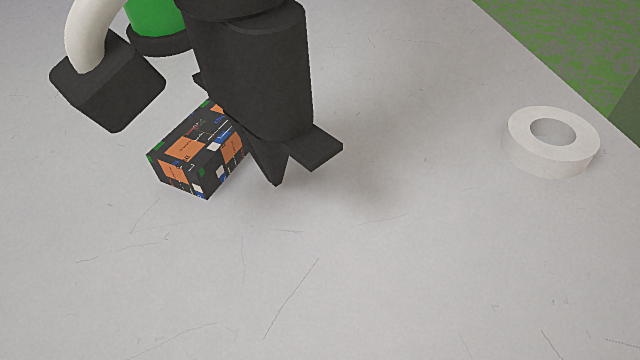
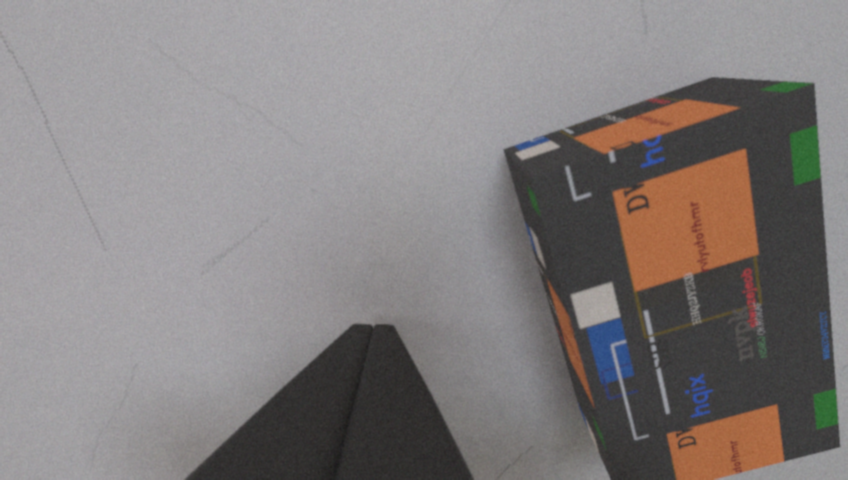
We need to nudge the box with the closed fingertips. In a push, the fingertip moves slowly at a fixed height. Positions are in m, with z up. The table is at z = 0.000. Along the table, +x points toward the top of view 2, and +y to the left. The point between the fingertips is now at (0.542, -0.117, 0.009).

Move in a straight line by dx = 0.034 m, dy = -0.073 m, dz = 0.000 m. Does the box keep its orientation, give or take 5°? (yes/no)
no
